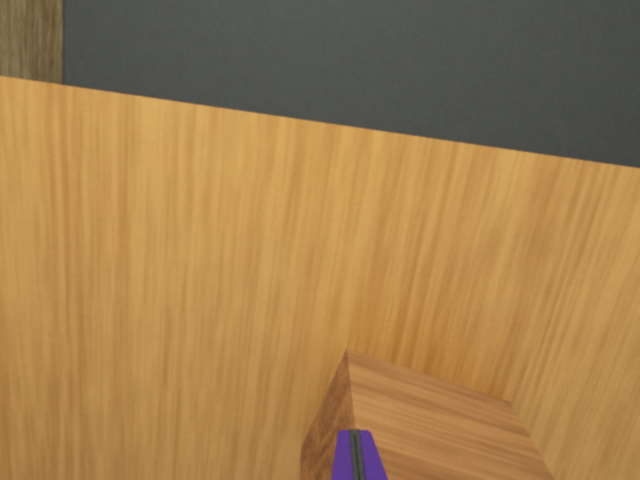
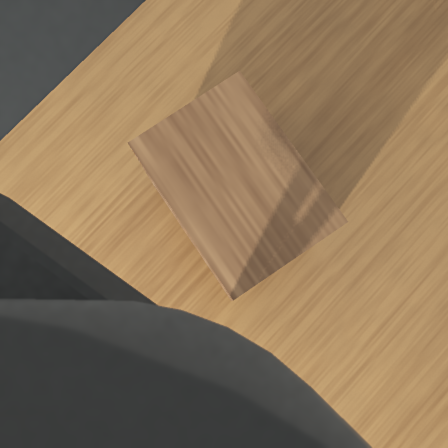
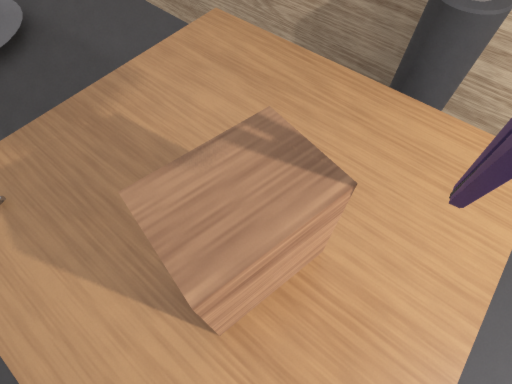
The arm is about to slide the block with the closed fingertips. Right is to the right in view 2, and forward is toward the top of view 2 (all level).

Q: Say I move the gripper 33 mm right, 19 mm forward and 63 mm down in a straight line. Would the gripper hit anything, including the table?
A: No
